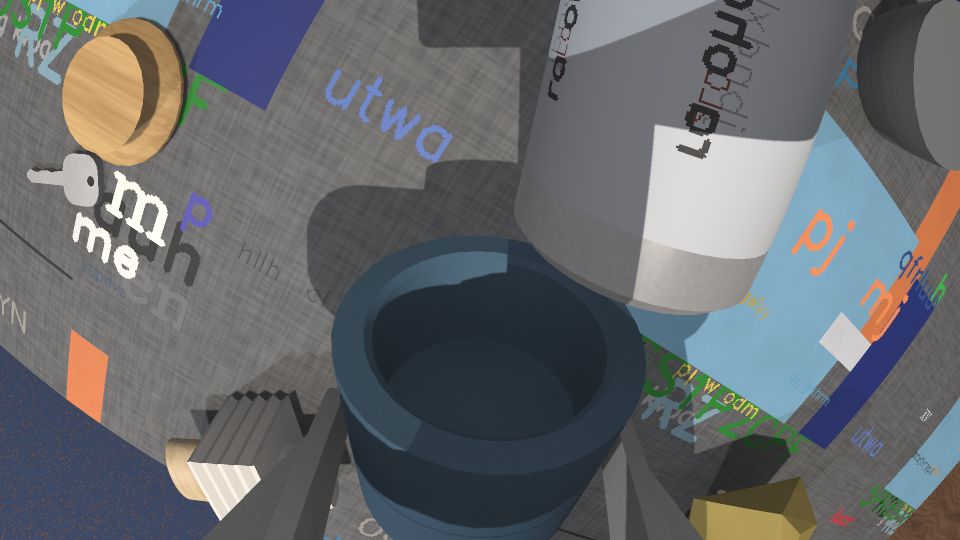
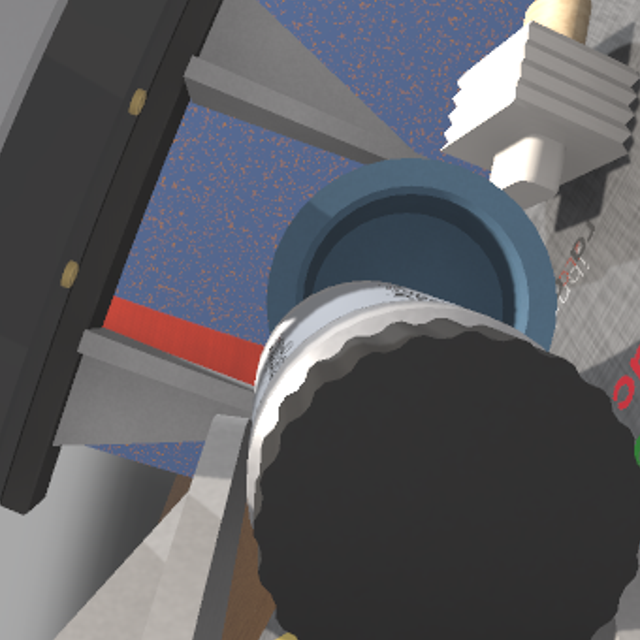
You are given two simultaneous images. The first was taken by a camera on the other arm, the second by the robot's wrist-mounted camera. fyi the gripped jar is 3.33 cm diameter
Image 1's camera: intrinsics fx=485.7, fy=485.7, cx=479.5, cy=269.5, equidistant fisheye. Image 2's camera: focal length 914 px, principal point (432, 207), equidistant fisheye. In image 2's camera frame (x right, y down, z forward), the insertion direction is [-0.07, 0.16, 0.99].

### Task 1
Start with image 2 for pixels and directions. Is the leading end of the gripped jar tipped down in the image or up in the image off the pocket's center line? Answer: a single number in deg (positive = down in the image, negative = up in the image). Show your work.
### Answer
Leading end at (365, 389)
50 mm back along its center line: (417, 469)
If it were straight, that would be at (361, 409)
The difference has a component of 60.8 px down in the image
At about 10.06 px/mm, that's 60.8 / 10.06 = 6.0 mm
Its tail end leans asin(6.0 / 50) = 7° that way, so its leading end points up in the image
So: -7
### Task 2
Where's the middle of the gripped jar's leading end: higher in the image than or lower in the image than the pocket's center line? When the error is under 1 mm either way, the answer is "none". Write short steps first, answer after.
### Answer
Leading end at (365, 389), pocket at (412, 301)
Gap along the axis ≈ 20.7 mm
Pushed straight in, it lands at (366, 384)
Its miss has a component of 83.1 px down in the image
Scale that way ≈ 5.7 px/mm
Offset = 83.1 / 5.7 = 14.6 mm
So: Lower
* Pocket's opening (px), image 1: (492, 329)
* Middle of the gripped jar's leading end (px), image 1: (631, 249)
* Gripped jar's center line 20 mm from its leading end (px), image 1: (678, 106)
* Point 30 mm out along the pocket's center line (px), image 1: (519, 161)
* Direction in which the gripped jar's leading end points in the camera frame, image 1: [-0.18, 0.84, 0.51]
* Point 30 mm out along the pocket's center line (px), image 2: (422, 289)
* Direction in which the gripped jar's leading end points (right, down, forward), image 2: [-0.18, 0.04, 0.98]
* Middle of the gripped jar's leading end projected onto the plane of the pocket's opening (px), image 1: (593, 351)
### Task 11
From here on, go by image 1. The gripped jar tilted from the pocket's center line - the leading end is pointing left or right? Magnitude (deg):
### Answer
Left, 2°
